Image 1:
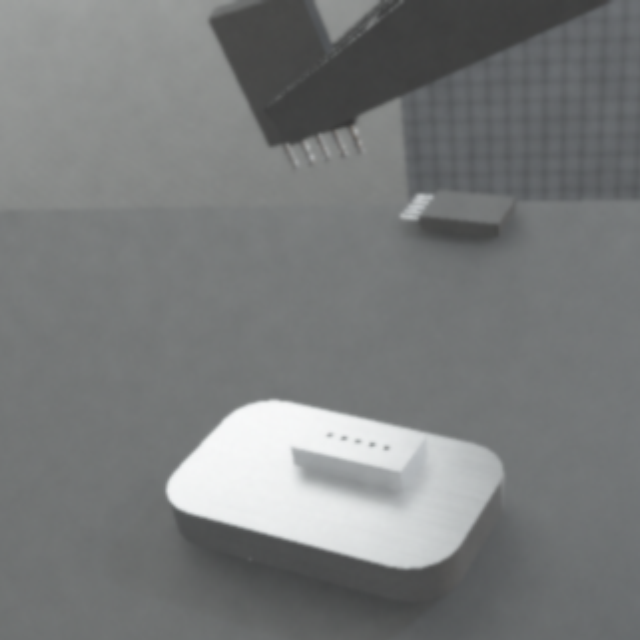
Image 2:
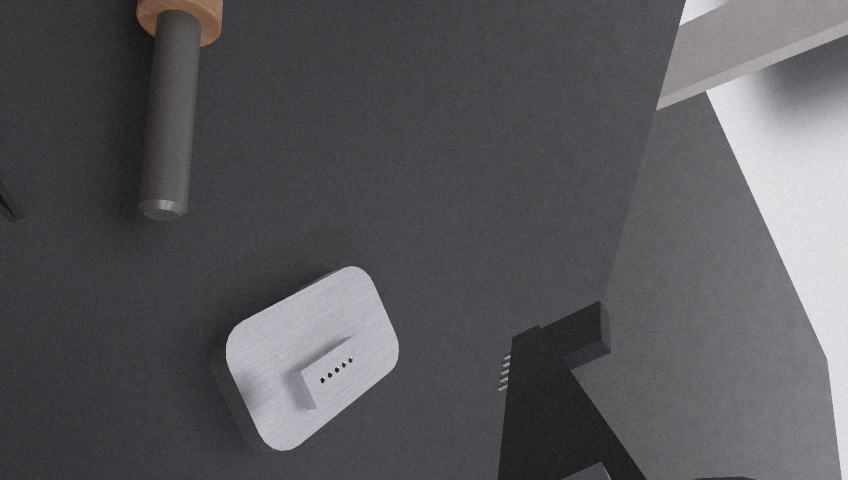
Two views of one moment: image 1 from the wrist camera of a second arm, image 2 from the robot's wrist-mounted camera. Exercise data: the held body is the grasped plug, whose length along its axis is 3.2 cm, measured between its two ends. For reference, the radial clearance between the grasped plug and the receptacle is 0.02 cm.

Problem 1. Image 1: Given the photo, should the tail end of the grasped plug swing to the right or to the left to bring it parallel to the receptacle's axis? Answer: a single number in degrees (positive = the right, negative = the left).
+16
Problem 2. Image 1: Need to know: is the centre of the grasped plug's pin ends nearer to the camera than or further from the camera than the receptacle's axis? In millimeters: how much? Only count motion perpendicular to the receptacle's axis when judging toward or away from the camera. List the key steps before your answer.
Image 1: tip at (328, 160), receptacle at (357, 441)
Image 2: tip at (501, 372), receptacle at (337, 369)
Let g be the gap along the axis, d the offset away from image 1's camera, and s the offset to the right in image 1
s ≈ 1.2 mm
In image 1 it looks 54.8 mm out along the axis: 0.81 g + 0.59 d = 54.8
In image 2 it looks 8.8 mm across the axis (down is positive): 0.63 d + 0.78 s = 8.8
Solving: g = 58.6 mm, d = 12.5 mm
So: further, 12.5 mm
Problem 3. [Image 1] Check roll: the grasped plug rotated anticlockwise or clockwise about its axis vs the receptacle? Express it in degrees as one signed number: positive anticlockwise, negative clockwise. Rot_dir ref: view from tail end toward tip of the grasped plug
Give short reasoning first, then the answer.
Across its tip, its midline runs from (293, 169) to (363, 151)
Matched to the receptacle, that would run from (296, 164) to (360, 156)
So it's rolled about 14° anticlockwise
So: +14
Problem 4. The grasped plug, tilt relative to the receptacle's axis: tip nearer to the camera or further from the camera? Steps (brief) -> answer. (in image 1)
If it were straight, the grasped plug would be seen about 67° from end-on
It's seen about 66° from end-on
Its tail end leans 67 - 66 = 1° nearer to the camera, so its tip points further from the camera
So: further
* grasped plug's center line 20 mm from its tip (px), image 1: (285, 64)
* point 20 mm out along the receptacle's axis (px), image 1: (348, 364)
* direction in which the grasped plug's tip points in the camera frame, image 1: [0.34, 0.67, 0.66]
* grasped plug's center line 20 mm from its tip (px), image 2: (563, 344)
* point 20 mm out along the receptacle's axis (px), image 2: (378, 362)
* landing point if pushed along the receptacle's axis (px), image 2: (361, 392)
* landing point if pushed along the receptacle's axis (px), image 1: (358, 408)
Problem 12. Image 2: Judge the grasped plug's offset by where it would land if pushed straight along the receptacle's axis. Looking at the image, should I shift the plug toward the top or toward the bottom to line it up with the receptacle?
Shift it toward the top of the image.
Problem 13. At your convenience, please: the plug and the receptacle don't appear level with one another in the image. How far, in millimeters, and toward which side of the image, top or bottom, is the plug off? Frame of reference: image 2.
Toward the bottom, 8.5 mm
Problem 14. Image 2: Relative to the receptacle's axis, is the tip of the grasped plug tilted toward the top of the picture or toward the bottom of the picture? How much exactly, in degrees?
down, 14°
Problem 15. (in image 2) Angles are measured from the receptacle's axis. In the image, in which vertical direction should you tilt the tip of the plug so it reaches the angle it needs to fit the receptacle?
Up
